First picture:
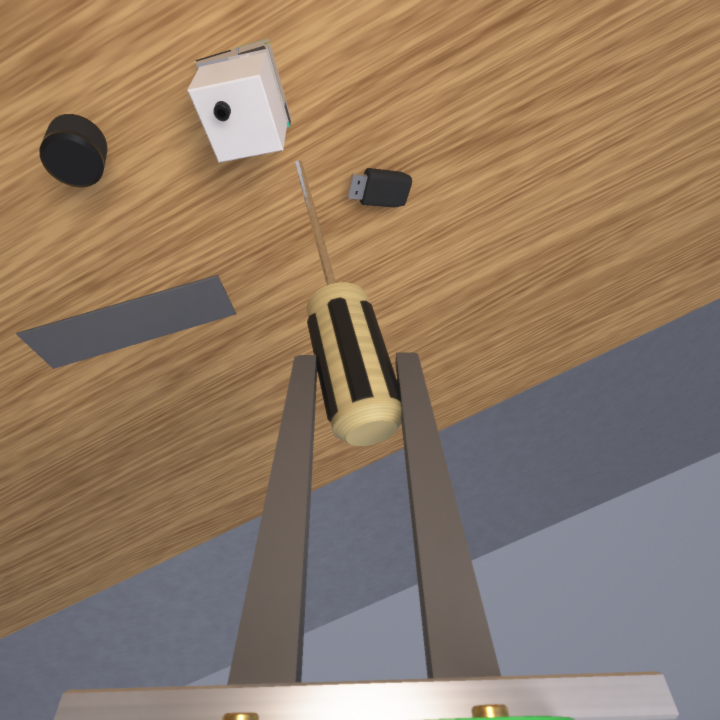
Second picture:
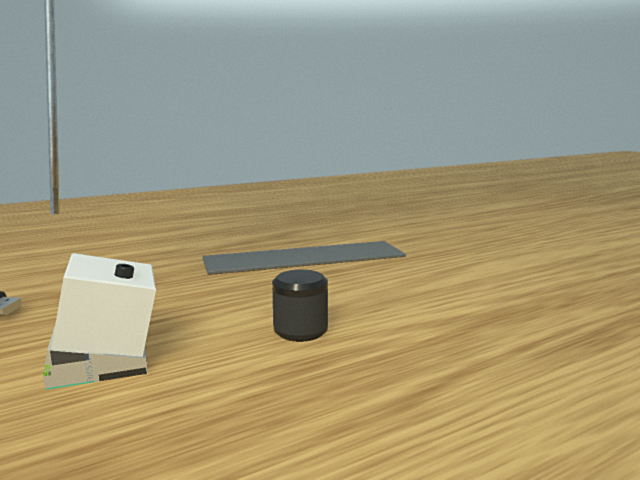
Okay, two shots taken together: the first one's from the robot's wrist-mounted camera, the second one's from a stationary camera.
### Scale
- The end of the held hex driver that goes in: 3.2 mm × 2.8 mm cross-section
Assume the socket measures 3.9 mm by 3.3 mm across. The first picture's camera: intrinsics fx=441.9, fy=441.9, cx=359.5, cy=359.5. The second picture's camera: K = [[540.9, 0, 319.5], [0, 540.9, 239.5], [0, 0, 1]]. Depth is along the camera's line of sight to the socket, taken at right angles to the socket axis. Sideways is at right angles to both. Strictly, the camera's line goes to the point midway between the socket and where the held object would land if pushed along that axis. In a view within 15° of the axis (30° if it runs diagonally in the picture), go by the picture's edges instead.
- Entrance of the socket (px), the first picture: [221, 113]
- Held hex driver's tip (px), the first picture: [298, 163]
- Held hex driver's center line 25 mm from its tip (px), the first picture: [308, 197]
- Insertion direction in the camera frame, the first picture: [-0.03, -0.78, 0.63]
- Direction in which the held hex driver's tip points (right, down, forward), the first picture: [-0.23, -0.79, 0.56]
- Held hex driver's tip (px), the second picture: [55, 214]
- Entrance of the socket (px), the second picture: [125, 265]
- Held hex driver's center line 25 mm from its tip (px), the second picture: [53, 147]
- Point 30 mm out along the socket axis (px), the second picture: [140, 186]
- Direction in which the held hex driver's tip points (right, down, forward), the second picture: [-0.04, 0.99, 0.14]
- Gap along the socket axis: 10.3 mm
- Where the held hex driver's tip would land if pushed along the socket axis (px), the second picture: [50, 239]
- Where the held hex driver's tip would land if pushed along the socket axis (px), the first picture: [299, 151]
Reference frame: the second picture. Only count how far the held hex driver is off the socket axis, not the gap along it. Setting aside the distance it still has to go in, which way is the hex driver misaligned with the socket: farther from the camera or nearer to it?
Farther
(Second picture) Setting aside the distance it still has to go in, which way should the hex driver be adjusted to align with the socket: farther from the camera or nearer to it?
Nearer
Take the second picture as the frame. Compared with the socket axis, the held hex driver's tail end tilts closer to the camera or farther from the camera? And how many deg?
5 degrees farther
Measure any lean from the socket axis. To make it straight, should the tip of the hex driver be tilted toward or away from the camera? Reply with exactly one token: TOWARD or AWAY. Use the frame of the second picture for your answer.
AWAY
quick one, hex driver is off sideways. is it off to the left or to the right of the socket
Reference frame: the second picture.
to the left
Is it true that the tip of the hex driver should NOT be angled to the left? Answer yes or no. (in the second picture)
no
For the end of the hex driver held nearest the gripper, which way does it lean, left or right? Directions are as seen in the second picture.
left
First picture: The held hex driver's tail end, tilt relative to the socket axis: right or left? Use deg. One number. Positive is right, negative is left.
12
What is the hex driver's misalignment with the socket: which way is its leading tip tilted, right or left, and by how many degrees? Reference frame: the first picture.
Left, 12 degrees
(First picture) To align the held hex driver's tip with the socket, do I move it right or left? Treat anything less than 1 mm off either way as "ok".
Left
